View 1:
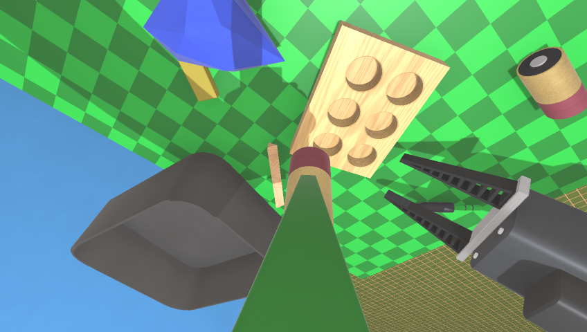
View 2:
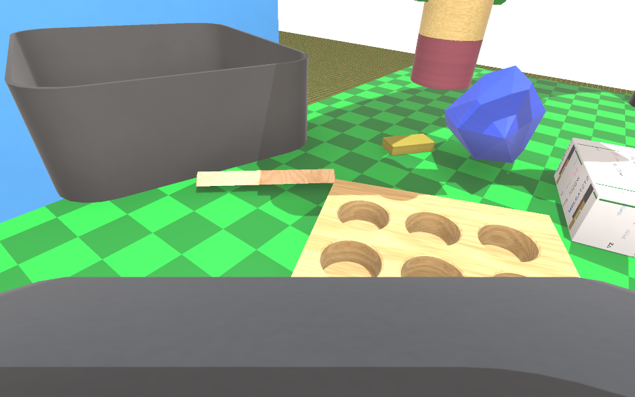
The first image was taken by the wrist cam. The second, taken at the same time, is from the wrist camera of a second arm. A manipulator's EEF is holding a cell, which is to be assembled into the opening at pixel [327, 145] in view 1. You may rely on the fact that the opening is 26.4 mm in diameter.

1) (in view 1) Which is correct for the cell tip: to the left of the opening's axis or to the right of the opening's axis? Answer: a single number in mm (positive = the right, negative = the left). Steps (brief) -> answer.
Leading end at [310, 162], opening at [327, 145]
Gap along the axis ≈ 62.0 mm
Pushed straight in, it lands at [311, 115]
Its miss has a component of 15.4 px to the left
Scale that way ≈ 1.16 px/mm
Offset = 15.4 / 1.16 = 13.3 mm
So: -13.3
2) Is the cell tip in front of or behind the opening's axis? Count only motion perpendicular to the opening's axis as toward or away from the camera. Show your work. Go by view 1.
View 1: leading end at [310, 162], opening at [327, 145]
View 2: leading end at [439, 82], opening at [363, 213]
Let g be the gap along the axis, d the offset away from view 1's camera, and s the offset to the right in view 1
s ≈ -13.3 mm
In view 1 it looks 10.2 mm out along the axis: 0.58 g + 0.81 d + 0.04 s = 10.2
In view 2 it looks 63.5 mm out along the axis: 0.81 g - 0.18 d - 0.56 s = 63.5
Solving: g = 62.2 mm, d = -31.3 mm
So: In front
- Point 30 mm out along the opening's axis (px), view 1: [328, 167]
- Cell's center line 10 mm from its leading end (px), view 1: [309, 172]
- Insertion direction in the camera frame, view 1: [0.07, -0.64, 0.76]
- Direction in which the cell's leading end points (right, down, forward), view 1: [0.07, -0.64, 0.76]
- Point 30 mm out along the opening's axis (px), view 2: [370, 161]
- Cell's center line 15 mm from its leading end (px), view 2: [447, 46]
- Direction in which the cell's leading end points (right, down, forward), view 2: [-0.04, 0.83, 0.55]
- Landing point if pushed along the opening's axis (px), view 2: [412, 196]
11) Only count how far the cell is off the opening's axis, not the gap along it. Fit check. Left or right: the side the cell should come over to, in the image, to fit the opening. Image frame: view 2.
Left
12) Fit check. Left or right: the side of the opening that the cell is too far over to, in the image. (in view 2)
Right
